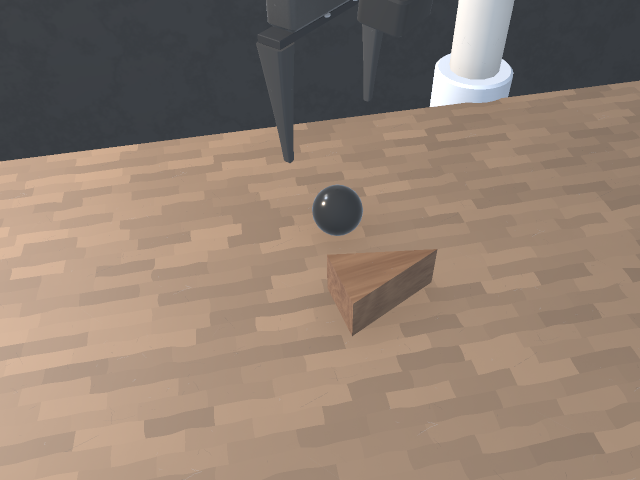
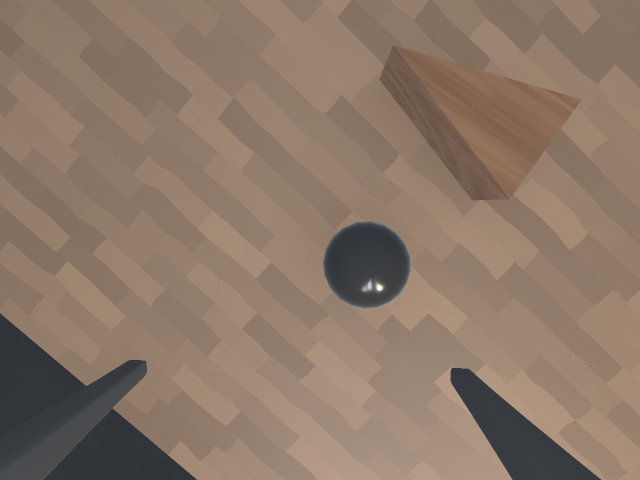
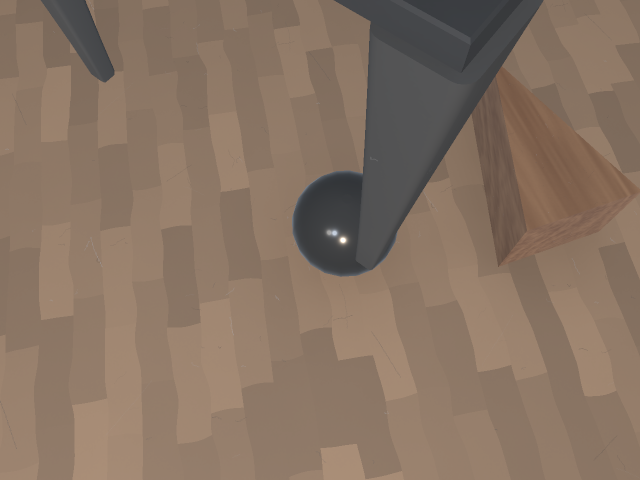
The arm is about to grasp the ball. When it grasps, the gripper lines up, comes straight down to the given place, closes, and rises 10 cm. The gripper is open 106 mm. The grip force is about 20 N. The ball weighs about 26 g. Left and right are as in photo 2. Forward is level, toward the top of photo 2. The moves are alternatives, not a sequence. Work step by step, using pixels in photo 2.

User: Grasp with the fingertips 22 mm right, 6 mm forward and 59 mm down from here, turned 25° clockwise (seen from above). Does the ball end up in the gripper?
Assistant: Open fingertips: (257, 259) and (439, 346)
Their height above the table: 18 mm
Way in: clear.
The fingers overlap it by 12 mm from their tips.
They only catch its edge, so the first finger pushes it aside.
Answer: No.

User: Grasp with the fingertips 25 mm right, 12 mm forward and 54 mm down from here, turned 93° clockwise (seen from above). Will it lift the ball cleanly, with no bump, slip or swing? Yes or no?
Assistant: Open fingertips: (347, 393) and (364, 189)
Their height above the table: 24 mm
Way in: clear.
The fingers overlap it by 20 mm from their tips.
Width at the pads: 41 mm
Once gripped, the pads press on it about 15° from head-on.
Weight: about 26 g
Center of mass: (365, 264), 4 mm horizontally from the middle of where it's gripped
The pads can hold that.
Answer: Yes
